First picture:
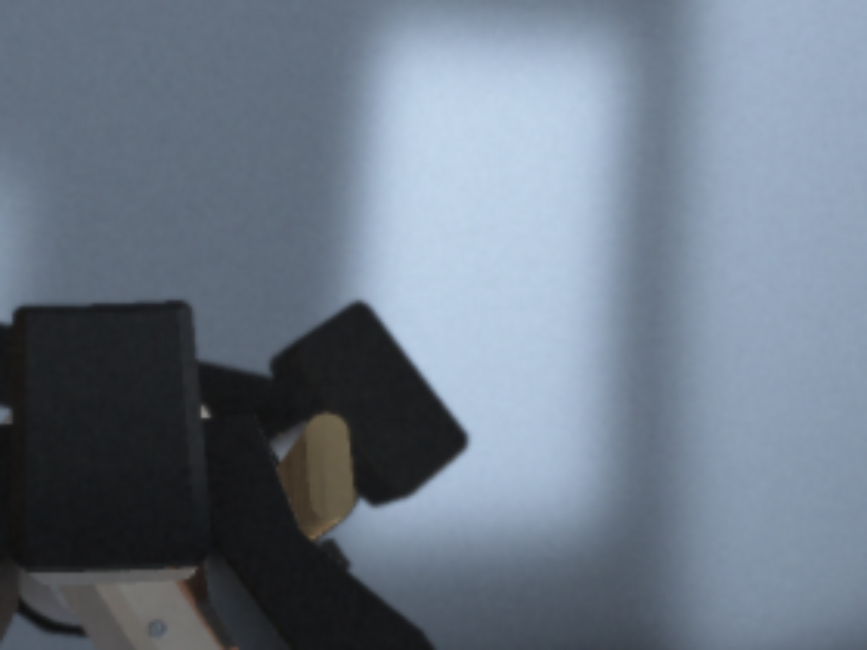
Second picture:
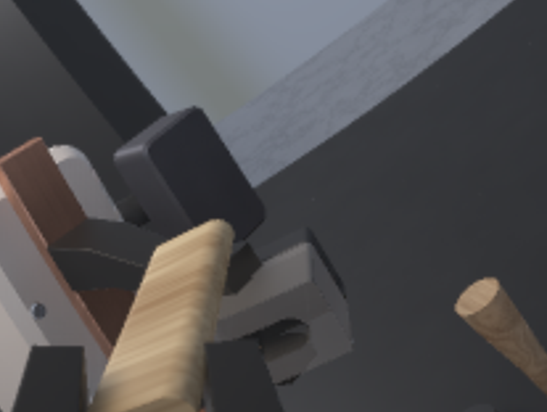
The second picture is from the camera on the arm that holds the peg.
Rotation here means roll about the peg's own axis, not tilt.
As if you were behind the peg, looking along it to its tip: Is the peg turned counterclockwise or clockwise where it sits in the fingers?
counterclockwise
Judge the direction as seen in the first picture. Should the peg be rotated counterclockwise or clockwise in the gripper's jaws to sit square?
counterclockwise
